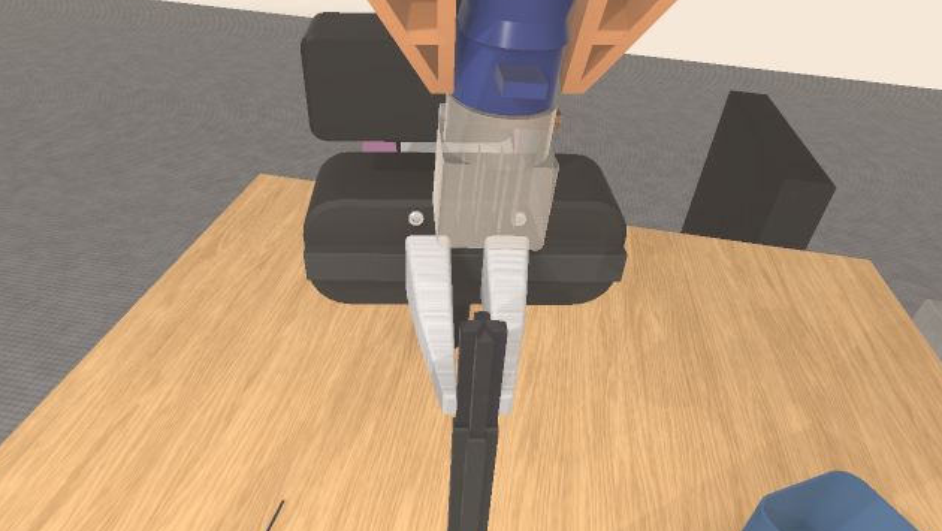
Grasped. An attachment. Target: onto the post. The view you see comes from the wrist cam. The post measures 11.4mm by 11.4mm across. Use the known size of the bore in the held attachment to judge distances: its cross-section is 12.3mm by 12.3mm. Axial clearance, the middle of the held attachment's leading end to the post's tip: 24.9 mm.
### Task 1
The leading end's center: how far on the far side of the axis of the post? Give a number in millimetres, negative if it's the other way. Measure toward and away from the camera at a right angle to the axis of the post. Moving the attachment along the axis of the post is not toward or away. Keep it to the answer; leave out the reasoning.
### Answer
4

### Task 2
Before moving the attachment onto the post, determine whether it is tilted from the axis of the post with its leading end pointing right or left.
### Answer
Left

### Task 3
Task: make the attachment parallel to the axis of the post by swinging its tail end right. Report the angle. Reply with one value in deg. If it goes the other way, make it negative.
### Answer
-3.0

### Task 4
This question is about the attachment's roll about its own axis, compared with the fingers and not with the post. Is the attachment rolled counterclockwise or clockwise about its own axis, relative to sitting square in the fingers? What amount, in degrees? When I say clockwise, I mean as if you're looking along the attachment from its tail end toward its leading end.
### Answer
Counterclockwise, 3.0 degrees

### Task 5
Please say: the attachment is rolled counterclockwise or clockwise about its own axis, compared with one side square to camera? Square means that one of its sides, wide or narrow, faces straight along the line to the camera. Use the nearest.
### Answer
Counterclockwise
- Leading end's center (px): (484, 222)
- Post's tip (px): (484, 320)
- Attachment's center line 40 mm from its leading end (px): (510, 29)
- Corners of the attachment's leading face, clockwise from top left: (432, 196), (526, 200), (543, 251), (436, 247)
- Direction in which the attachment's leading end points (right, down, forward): [-0.07, 0.79, 0.61]
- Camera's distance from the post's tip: 14.9 cm
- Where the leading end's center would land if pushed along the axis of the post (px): (478, 310)
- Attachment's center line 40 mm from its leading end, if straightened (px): (499, 29)
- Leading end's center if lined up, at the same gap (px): (491, 230)
